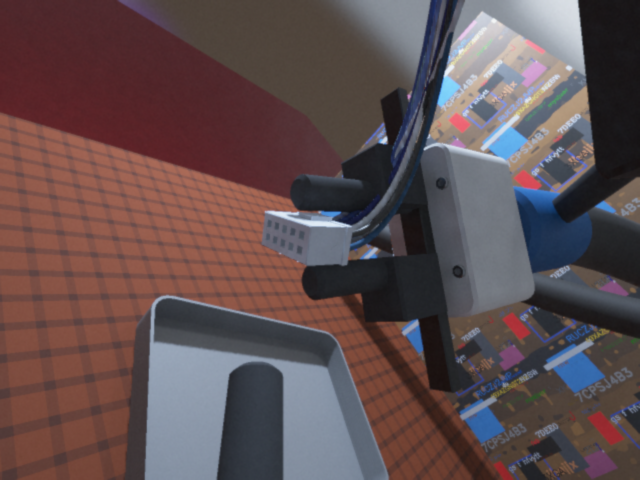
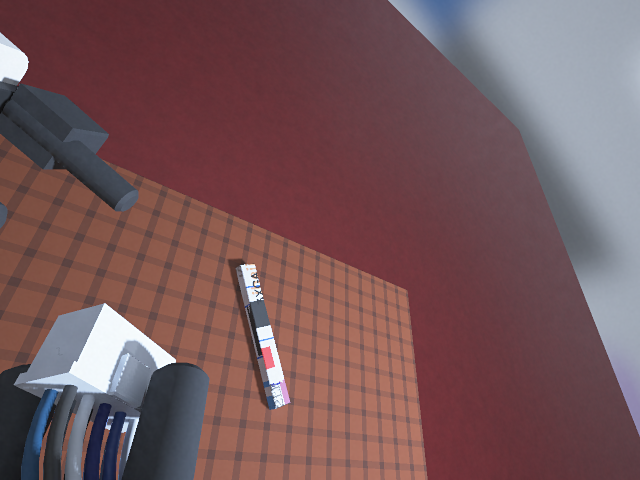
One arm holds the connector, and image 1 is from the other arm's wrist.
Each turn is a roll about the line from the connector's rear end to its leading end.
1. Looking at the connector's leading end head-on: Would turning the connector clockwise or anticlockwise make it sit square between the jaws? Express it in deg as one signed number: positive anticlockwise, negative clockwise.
24
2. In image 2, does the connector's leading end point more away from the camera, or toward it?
Away
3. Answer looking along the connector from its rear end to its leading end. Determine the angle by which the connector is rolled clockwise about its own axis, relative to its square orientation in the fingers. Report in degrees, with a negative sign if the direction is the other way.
-24
